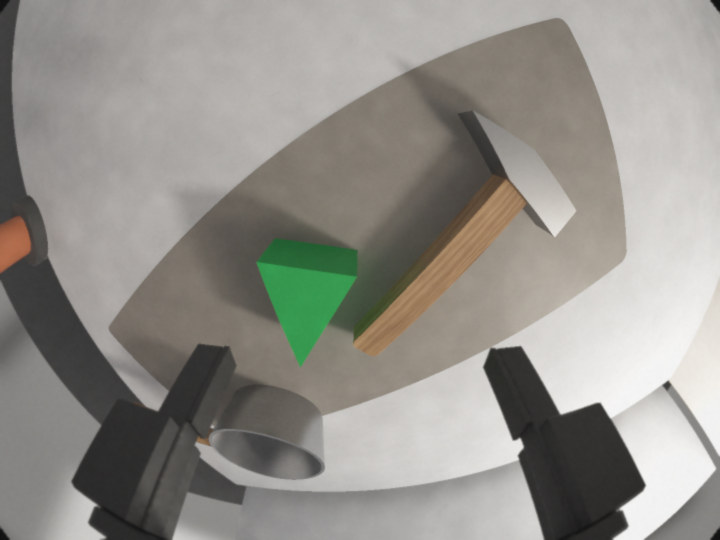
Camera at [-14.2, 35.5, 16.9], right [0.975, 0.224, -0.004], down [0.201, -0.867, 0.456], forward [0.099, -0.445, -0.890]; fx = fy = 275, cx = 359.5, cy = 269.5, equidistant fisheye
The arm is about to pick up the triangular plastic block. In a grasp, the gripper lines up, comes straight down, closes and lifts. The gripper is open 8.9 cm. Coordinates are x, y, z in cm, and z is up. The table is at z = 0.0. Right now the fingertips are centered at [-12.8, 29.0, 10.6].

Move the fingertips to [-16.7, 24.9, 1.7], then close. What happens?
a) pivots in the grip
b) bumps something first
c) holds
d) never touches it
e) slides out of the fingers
c

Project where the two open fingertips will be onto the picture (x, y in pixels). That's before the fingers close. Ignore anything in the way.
[231, 294] and [355, 297]

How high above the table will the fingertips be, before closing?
1.7 cm

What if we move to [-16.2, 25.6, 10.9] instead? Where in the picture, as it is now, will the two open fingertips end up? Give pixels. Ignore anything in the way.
[171, 388] and [369, 411]

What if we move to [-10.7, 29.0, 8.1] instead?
[302, 326] and [504, 323]

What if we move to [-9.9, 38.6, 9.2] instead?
[380, 67] and [616, 125]
